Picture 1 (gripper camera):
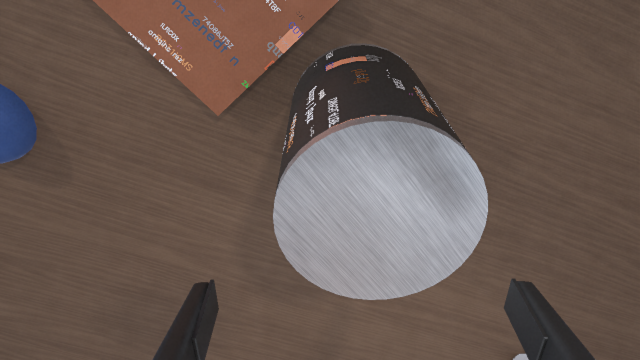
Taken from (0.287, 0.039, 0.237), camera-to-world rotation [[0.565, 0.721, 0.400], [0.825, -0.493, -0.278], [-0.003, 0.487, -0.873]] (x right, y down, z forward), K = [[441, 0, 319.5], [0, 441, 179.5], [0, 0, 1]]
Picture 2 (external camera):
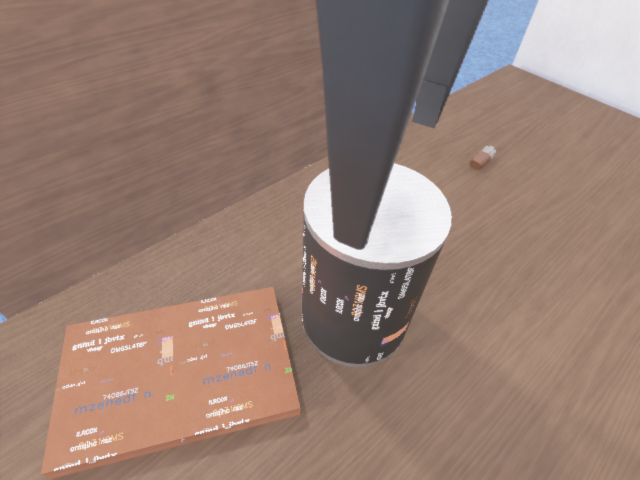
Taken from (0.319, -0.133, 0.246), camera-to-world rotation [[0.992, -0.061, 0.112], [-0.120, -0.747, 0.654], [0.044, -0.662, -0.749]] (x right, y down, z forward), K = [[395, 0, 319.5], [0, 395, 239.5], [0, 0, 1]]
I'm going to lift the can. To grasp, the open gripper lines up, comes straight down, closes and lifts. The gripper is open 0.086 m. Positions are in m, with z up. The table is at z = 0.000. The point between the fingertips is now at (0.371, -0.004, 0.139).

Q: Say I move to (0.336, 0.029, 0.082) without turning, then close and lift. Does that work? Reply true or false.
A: false

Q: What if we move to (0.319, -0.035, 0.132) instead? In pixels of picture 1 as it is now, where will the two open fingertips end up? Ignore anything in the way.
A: (14, 211) and (318, 210)

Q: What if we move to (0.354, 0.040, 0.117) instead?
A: (305, 145) and (595, 143)

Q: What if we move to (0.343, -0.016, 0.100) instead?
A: (160, 183) and (403, 181)

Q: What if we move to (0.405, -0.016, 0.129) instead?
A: (258, 347) and (501, 347)

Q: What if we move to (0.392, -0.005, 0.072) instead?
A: (274, 217) and (466, 216)

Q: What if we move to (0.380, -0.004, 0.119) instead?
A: (246, 268) and (496, 267)

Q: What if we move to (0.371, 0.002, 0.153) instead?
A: (220, 323) and (544, 322)
